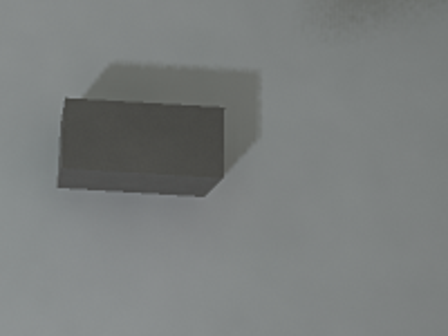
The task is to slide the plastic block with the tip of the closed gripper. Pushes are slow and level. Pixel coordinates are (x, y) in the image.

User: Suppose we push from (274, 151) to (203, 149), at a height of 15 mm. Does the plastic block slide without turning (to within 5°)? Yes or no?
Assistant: Yes
